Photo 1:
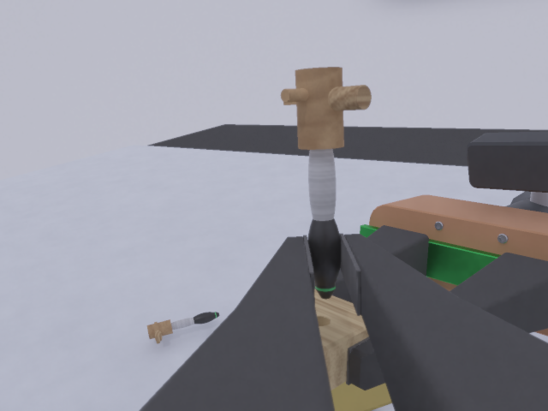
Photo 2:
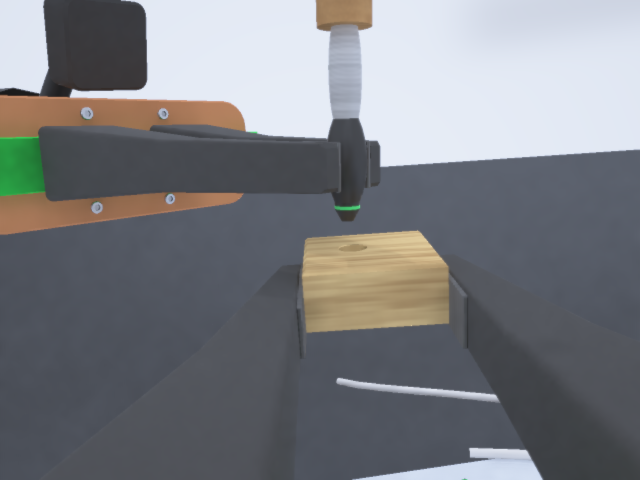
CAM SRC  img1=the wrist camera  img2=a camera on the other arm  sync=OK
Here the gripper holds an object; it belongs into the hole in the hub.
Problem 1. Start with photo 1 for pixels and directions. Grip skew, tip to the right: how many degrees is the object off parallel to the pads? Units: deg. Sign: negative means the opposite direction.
0
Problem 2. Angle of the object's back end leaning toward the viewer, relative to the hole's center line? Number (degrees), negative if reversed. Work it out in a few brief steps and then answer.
If it were straight, the object would be seen about 67° from end-on
It's seen about 67° from end-on
Its back end leans 67 - 67 = 0°
So: 0
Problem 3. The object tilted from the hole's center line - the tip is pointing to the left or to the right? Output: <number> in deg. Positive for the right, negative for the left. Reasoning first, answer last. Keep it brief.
Tip at (325, 297)
50 mm back along its center line: (321, 151)
If it were straight, that would be at (330, 151)
The difference has a component of 9.5 px to the left
At about 3.12 px/mm, that's 9.5 / 3.12 = 3.0 mm
Its back end leans asin(3.0 / 50) = 3° that way, so its tip points to the right
So: 3
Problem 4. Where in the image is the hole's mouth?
(318, 320)
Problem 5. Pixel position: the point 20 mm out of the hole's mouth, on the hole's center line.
(320, 265)
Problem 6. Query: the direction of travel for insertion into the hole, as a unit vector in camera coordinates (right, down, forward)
[-0.01, 0.98, 0.21]
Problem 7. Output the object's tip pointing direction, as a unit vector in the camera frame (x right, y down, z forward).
[0.05, 0.98, 0.21]
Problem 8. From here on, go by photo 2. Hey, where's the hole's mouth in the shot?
(352, 247)
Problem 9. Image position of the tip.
(347, 220)
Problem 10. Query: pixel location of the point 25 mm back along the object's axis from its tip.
(346, 129)
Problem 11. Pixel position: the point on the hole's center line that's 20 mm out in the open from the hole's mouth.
(348, 178)
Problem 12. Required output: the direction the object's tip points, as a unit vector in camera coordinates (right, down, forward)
[0.03, 0.98, 0.19]
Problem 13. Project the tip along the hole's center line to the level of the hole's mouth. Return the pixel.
(349, 249)
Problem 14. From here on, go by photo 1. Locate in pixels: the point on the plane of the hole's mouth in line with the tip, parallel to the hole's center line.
(325, 319)
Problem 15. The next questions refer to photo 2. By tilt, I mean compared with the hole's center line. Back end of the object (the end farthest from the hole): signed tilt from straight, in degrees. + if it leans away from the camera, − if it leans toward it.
3°
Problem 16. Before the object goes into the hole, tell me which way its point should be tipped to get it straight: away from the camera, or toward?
Away
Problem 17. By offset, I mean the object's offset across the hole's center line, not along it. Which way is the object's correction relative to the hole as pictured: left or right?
Right
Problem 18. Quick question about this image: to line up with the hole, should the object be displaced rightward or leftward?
It should be displaced rightward.
